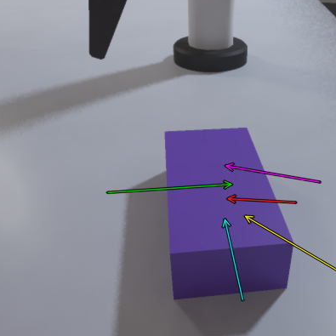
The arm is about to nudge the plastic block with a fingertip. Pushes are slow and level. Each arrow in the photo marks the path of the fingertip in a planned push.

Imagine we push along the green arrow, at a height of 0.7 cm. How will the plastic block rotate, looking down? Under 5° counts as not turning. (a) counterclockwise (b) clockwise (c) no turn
b
